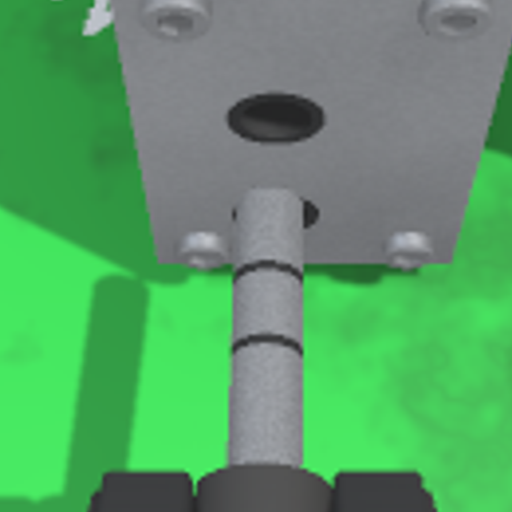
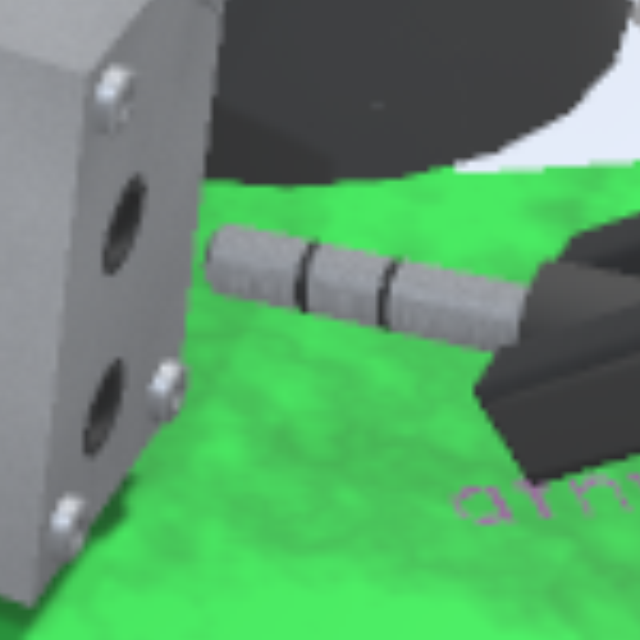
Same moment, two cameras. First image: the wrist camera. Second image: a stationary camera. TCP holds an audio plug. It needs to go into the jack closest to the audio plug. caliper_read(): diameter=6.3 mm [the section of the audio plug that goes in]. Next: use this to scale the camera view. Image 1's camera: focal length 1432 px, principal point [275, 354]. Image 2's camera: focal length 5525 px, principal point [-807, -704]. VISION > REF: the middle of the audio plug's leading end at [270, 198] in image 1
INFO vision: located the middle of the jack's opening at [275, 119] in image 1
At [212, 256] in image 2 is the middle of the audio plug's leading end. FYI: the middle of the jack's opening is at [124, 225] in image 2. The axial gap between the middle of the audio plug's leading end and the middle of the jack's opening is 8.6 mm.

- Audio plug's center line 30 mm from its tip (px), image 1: [263, 492]
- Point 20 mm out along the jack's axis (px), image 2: [336, 297]
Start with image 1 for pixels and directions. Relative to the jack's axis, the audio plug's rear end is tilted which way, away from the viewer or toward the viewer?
Toward
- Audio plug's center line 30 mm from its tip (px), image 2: [540, 326]
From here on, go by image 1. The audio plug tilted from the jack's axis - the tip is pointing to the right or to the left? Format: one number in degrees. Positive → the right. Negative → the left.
+1
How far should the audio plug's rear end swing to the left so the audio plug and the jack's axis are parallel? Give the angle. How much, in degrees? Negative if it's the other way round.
-1
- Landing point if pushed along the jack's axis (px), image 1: [270, 117]
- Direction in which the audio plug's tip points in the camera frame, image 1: [0.02, -0.87, 0.50]
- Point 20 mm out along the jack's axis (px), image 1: [276, 312]
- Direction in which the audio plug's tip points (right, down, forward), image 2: [-0.84, -0.11, 0.53]
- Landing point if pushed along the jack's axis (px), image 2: [122, 225]
